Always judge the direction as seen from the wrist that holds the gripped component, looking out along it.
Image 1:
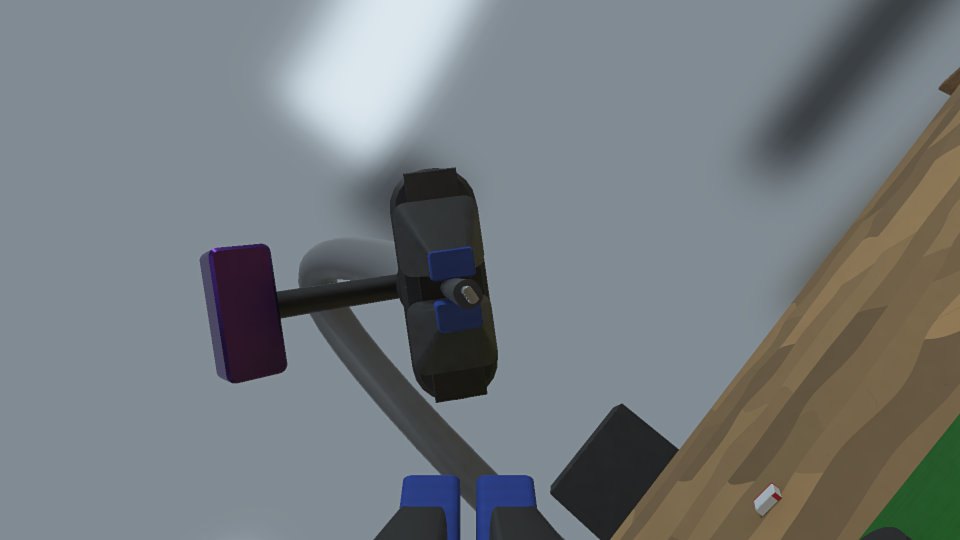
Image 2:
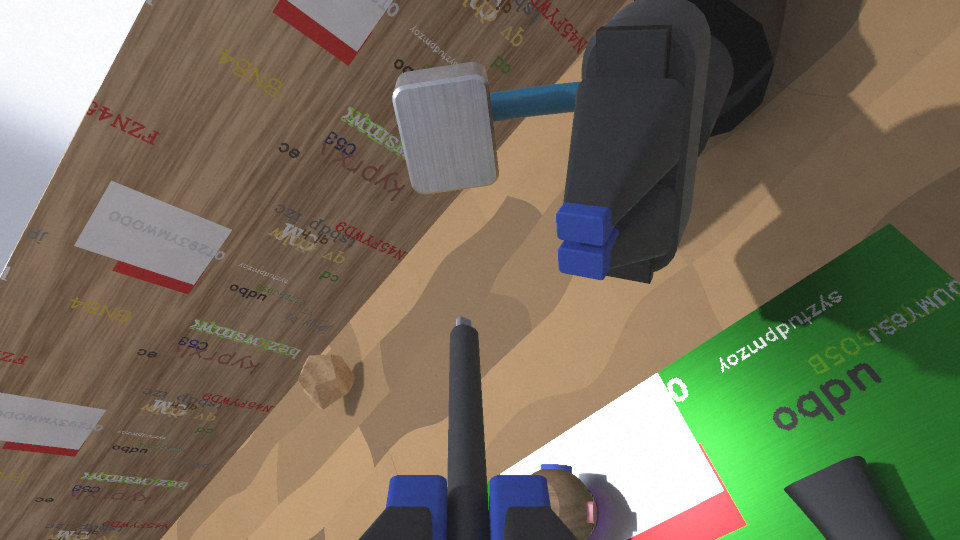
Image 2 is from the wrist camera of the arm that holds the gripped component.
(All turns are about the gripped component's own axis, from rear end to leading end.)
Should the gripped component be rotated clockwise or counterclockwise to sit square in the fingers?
counterclockwise
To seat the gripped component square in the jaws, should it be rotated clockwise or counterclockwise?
counterclockwise
